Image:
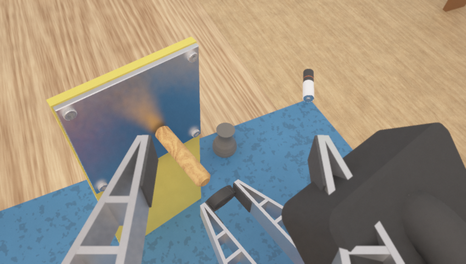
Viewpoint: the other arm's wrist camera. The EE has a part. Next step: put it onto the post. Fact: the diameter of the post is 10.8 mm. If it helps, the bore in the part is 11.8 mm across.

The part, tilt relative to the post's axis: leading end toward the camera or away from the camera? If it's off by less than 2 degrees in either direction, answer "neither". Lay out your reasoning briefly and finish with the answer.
If it were straight, the part would be seen about 69° from end-on
It's seen about 80° from end-on
Its back end leans 80 - 69 = 11° away from the camera, so its leading end points toward the camera
Final answer: toward
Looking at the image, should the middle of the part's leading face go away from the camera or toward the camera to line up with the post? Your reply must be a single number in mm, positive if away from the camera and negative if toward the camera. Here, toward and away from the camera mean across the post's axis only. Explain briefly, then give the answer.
Leading end at [216, 195], post at [205, 182]
Gap along the axis ≈ 11.4 mm
Pushed straight on, it lands at [205, 182]
Its miss has a component of 0.0 px away from the camera
Scale that way ≈ 0.66 px/mm
Offset = 0.0 / 0.66 = 0.0 mm
Final answer: 0.0
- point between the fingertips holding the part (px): [219, 197]
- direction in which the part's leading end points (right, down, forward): [-0.60, -0.75, 0.28]
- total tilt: 12 degrees
